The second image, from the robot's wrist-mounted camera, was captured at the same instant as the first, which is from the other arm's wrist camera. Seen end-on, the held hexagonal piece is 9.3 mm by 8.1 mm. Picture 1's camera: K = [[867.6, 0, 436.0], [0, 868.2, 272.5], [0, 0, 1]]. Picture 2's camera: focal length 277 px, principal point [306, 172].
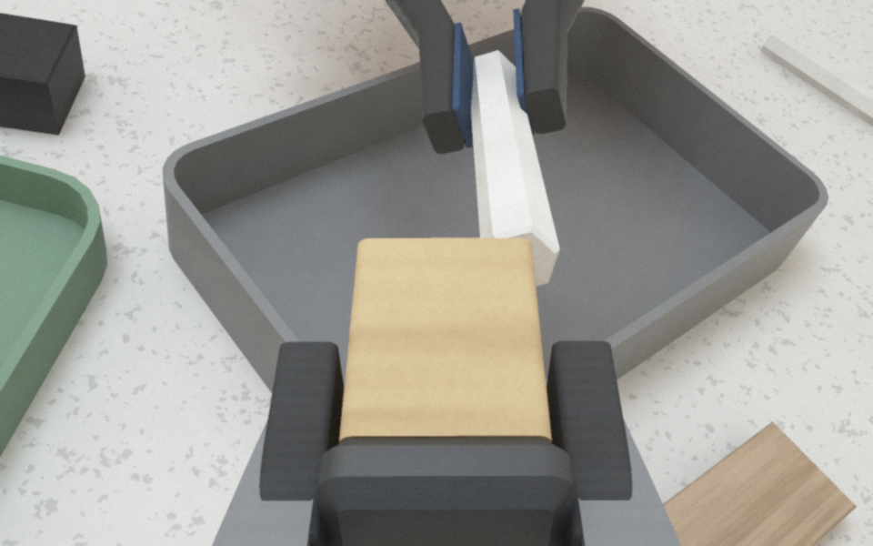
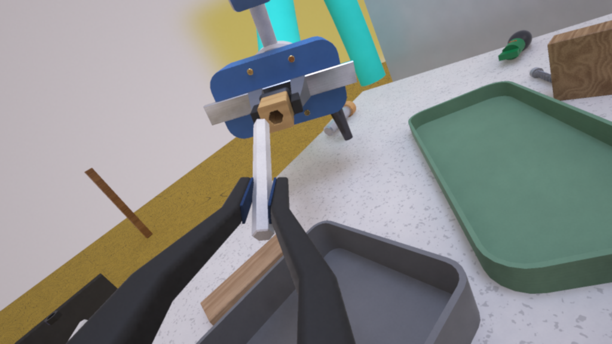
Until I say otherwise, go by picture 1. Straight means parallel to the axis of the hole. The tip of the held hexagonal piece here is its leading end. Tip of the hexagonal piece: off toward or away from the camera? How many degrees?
Toward, 17.2°
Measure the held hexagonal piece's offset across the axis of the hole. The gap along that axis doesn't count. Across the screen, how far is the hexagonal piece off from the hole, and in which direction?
8.9 mm to the right
